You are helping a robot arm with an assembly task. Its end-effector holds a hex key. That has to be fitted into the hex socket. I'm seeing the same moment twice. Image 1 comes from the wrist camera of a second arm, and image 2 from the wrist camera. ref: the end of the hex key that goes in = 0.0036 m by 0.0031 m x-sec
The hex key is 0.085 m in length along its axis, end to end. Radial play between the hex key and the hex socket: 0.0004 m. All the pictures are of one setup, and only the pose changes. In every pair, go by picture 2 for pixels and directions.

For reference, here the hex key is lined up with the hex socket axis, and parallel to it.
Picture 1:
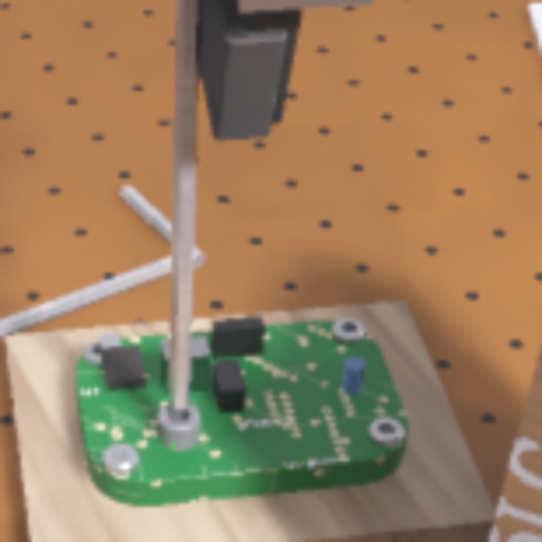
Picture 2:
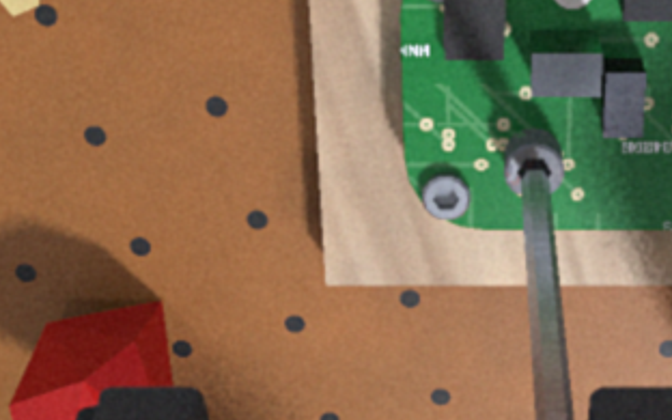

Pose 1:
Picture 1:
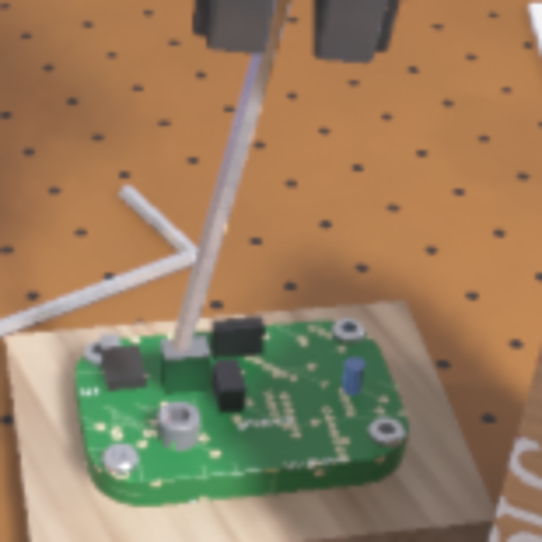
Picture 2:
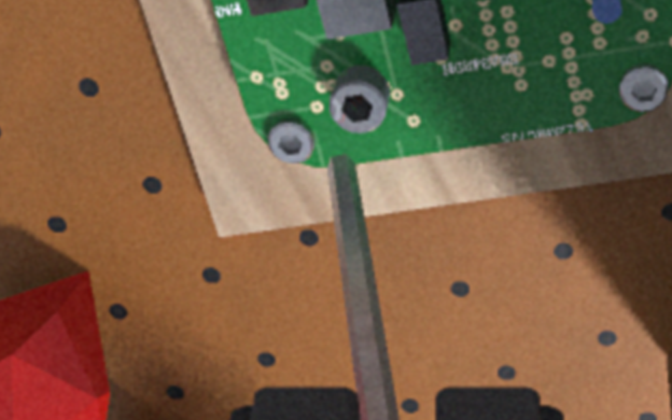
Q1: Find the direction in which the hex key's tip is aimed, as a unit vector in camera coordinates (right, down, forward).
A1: [-0.15, -0.52, 0.84]

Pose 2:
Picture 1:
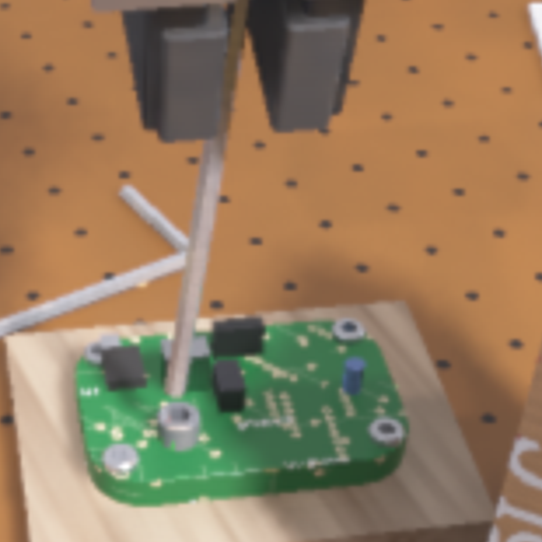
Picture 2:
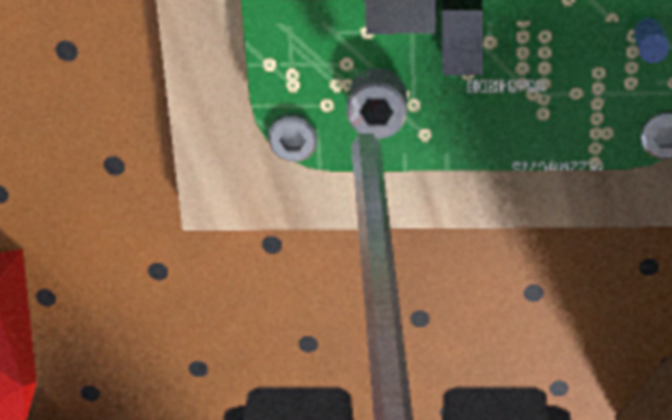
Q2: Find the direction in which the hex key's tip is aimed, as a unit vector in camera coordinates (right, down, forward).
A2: [-0.11, -0.55, 0.82]

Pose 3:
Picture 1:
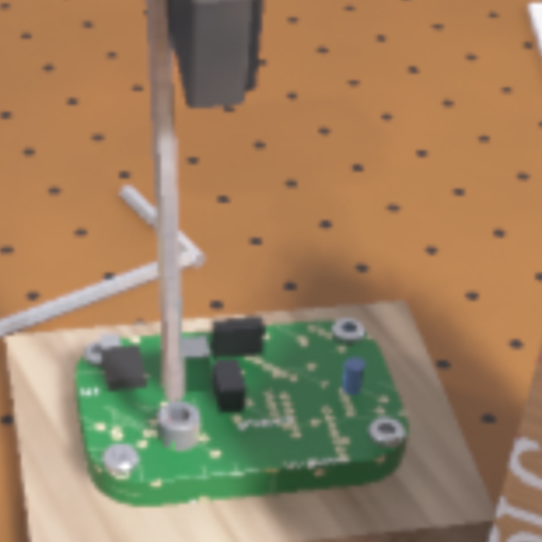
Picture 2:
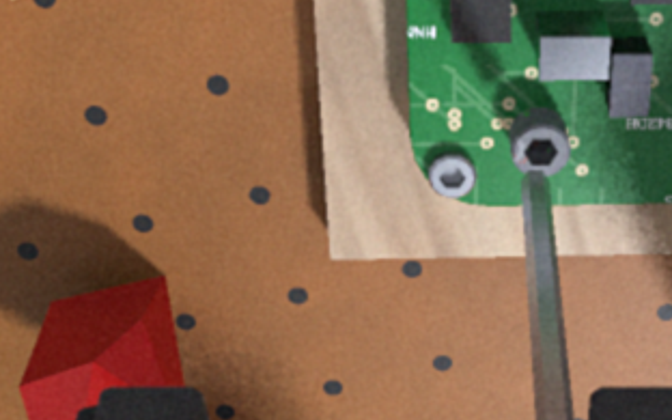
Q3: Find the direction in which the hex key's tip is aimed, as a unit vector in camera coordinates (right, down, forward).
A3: [0.00, -0.49, 0.87]

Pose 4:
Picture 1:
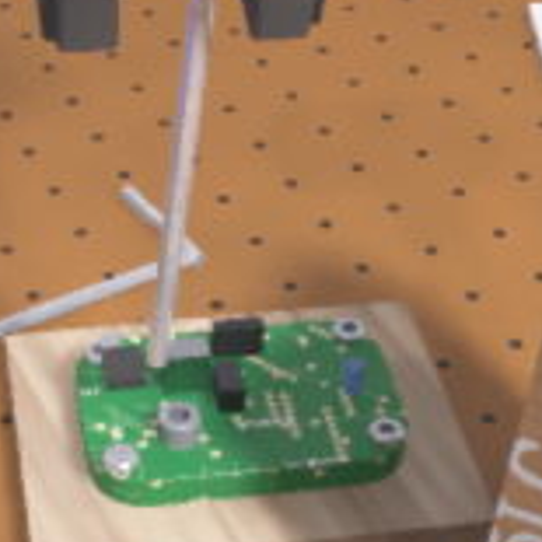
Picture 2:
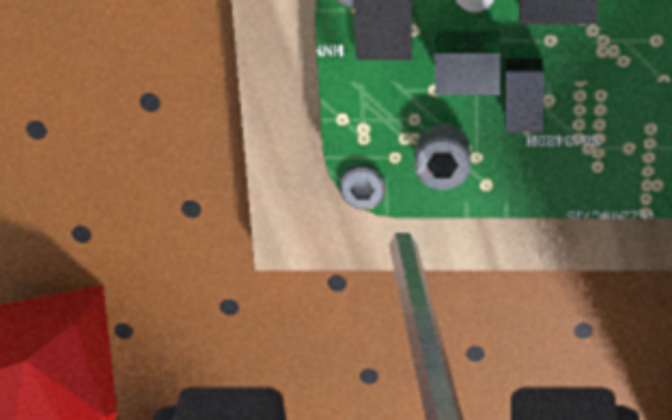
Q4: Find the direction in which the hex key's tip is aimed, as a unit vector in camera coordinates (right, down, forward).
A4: [-0.13, -0.37, 0.92]

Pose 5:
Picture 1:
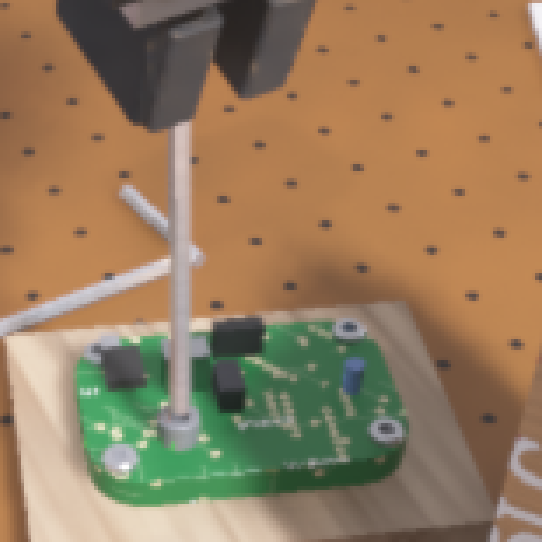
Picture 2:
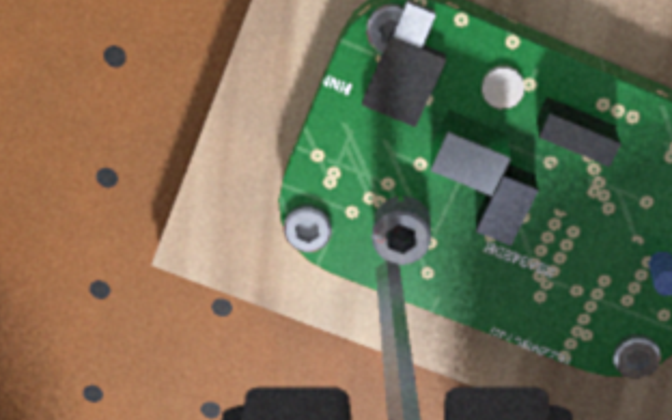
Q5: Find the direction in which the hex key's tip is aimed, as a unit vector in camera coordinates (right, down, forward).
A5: [-0.09, -0.31, 0.95]
